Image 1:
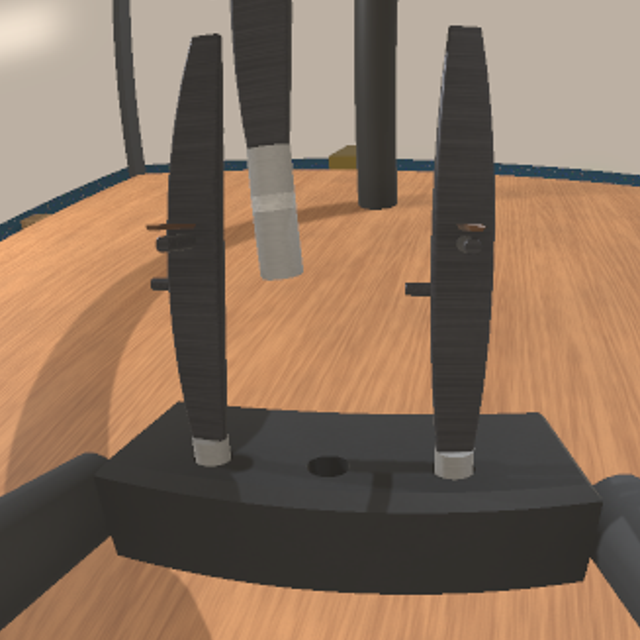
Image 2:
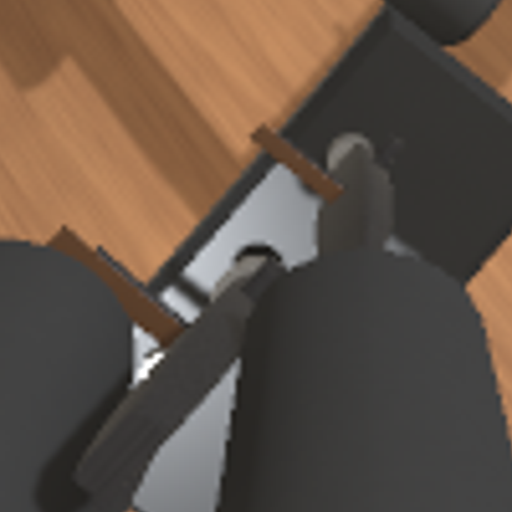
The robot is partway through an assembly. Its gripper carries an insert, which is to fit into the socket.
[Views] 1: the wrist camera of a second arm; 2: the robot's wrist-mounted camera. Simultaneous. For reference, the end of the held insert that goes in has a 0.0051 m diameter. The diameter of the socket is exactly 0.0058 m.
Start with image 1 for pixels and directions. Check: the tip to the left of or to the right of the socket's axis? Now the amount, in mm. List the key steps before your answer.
Tip at [282, 275], socket at [328, 466]
Gap along the axis ≈ 25.3 mm
Pushed straight in, it lands at [293, 469]
Its miss has a component of 35.8 px to the left
Scale that way ≈ 7.56 px/mm
Offset = 35.8 / 7.56 = 4.7 mm
=> 4.7 mm left
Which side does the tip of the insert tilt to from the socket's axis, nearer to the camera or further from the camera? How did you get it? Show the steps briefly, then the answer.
If it were straight, the insert would be seen about 84° from end-on
It's seen about 80° from end-on
Its rear end leans 84 - 80 = 4° nearer to the camera, so its tip points further from the camera
=> Further
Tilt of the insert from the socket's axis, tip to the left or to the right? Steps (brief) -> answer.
Tip at [282, 275]
30 mm back along its center line: [261, 22]
If it were straight, that would be at [291, 27]
The difference has a component of 29.3 px to the left
At about 8.3 px/mm, that's 29.3 / 8.3 = 3.5 mm
Its rear end leans asin(3.5 / 30) = 7° that way, so its tip points to the right
=> Right
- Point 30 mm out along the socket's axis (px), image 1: [322, 235]
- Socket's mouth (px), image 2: [257, 266]
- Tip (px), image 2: [256, 282]
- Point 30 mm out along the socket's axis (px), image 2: [234, 341]
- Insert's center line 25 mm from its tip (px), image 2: [229, 317]
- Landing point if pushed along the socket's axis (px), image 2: [272, 229]
